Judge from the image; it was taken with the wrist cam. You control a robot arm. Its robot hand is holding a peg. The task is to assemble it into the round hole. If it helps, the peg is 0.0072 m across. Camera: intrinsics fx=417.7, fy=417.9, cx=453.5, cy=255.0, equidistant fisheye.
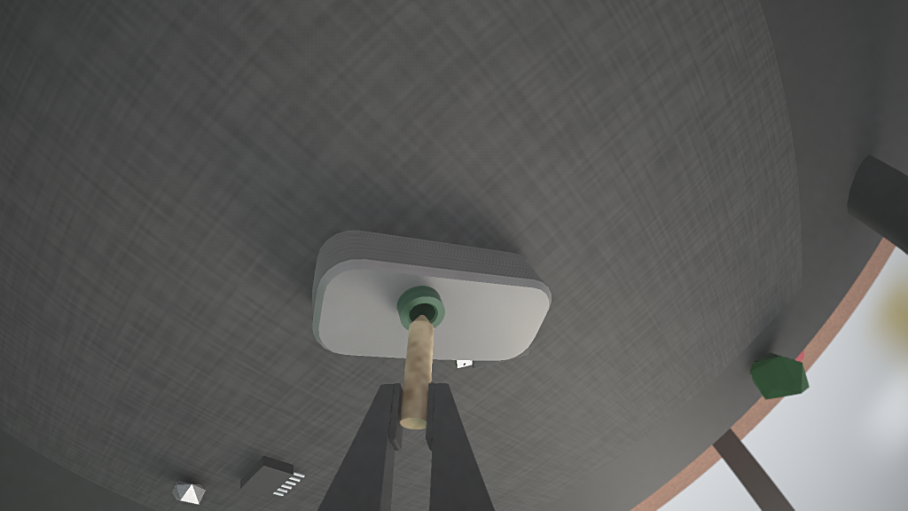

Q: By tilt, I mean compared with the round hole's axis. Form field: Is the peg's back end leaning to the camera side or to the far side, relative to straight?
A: The back end leans 8° to the far side.
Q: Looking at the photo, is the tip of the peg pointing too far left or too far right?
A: It's pointing too far right.
